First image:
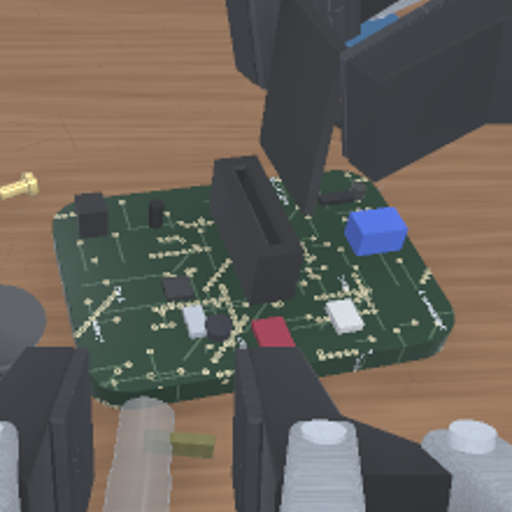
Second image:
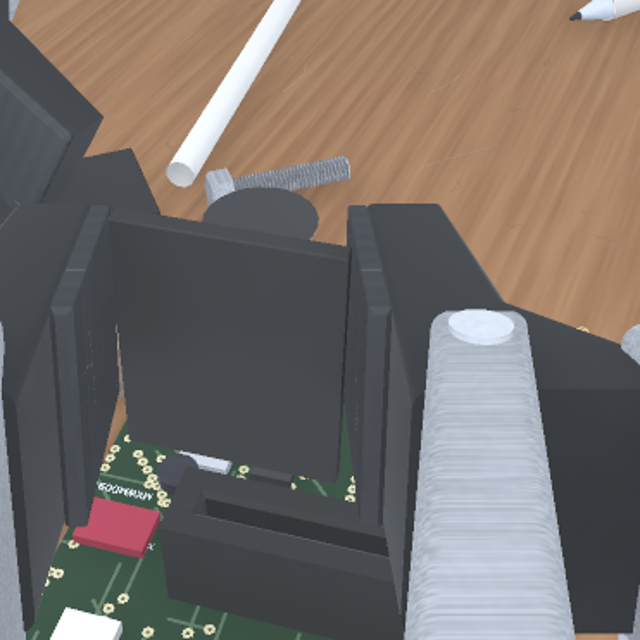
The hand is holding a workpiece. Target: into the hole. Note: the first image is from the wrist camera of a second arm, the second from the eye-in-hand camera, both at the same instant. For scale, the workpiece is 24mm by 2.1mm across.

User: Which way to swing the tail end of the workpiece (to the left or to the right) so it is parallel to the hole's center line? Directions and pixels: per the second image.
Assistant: left
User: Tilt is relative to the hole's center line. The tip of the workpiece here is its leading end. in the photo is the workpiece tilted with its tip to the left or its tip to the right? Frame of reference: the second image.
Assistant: left
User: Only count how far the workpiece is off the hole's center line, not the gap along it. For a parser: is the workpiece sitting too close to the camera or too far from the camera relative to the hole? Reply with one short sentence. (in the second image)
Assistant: It is too far from the camera.
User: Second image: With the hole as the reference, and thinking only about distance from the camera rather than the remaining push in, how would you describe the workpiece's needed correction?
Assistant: Closer to the camera
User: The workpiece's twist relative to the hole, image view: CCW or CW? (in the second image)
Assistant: CCW
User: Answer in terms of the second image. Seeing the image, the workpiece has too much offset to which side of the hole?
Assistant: The left
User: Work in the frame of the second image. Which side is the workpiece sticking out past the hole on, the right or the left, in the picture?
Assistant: left
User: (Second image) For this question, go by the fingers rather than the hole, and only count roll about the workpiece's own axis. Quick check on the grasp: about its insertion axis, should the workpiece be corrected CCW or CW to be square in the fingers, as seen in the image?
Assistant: CCW
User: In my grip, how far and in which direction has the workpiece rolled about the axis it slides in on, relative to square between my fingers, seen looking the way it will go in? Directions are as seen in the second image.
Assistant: 15° clockwise
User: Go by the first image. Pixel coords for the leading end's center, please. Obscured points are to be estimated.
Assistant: (284, 177)
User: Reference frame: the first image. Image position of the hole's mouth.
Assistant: (257, 203)
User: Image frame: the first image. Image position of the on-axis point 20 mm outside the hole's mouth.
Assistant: (271, 120)
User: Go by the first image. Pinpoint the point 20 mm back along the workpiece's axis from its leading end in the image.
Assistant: (302, 82)
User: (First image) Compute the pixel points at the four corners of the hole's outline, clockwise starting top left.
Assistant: (234, 167), (245, 166), (281, 241), (270, 243)
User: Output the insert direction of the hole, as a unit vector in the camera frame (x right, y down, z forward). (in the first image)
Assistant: [-0.06, 0.64, 0.77]
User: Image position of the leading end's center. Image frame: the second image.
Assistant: (233, 455)
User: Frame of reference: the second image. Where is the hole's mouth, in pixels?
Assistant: (298, 524)
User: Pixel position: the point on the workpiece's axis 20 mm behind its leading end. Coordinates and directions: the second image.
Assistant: (229, 324)
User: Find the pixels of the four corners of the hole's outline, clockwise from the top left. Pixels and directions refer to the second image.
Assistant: (204, 494), (402, 538), (398, 555), (197, 510)
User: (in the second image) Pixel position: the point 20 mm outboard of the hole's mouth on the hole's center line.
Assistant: (295, 404)
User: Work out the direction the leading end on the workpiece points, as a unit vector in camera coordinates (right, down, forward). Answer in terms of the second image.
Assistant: [0.00, 0.80, 0.60]
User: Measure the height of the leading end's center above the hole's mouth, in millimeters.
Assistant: 11.7 mm
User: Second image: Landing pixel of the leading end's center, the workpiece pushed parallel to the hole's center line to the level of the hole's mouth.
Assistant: (238, 522)
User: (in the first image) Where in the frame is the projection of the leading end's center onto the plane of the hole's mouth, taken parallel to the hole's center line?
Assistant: (275, 223)
